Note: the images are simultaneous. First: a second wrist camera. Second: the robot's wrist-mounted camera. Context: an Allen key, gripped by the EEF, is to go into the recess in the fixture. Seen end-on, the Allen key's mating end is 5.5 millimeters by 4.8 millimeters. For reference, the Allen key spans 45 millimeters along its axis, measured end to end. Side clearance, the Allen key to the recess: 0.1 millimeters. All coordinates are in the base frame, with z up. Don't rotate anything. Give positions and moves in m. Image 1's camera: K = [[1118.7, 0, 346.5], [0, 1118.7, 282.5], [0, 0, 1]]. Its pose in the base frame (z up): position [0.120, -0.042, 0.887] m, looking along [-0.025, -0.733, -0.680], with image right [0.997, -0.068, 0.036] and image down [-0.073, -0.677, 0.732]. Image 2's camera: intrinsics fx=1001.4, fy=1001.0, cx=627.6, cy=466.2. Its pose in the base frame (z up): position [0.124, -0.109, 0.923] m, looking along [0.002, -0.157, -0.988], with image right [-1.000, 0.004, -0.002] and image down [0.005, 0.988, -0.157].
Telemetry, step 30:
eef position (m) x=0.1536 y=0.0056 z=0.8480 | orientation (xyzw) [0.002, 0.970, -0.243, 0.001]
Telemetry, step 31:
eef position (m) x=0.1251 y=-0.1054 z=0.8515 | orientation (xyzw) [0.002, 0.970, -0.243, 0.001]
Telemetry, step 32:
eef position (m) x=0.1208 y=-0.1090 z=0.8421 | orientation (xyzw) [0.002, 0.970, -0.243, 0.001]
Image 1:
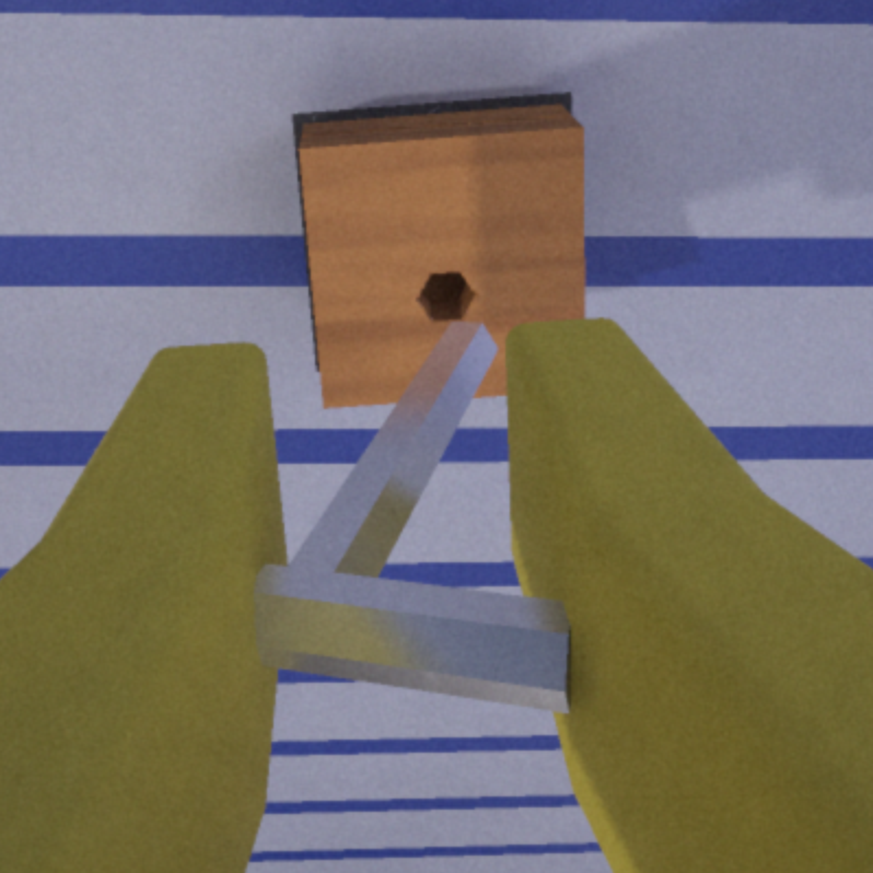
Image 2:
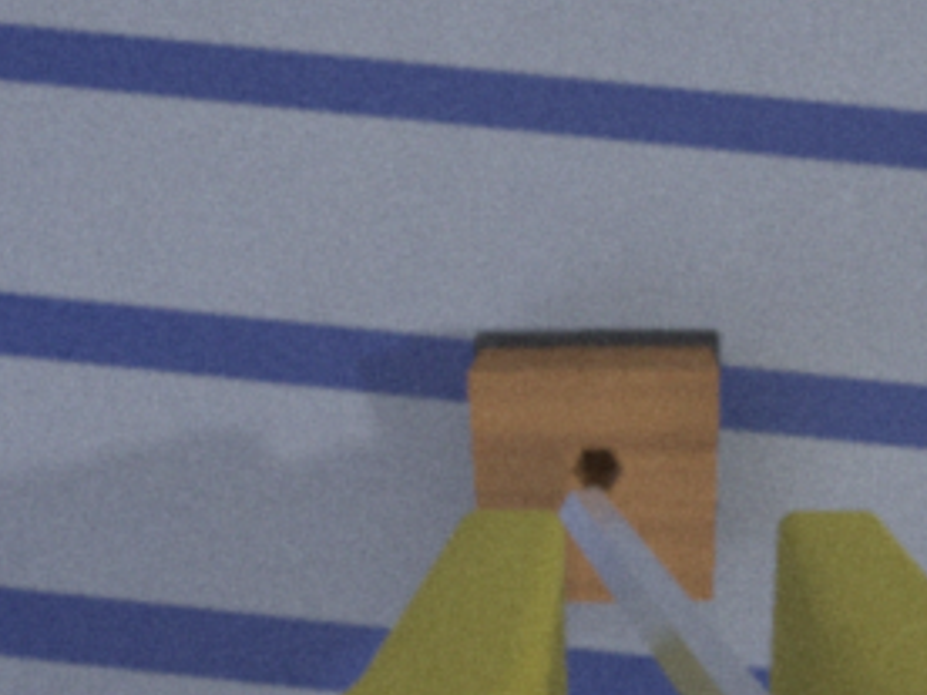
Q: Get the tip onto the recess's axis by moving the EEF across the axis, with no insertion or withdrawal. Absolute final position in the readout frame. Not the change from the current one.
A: x=0.1199 y=-0.1089 z=0.8421
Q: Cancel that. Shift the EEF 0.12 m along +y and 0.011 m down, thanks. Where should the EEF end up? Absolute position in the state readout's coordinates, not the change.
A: x=0.1208 y=0.0110 z=0.8311
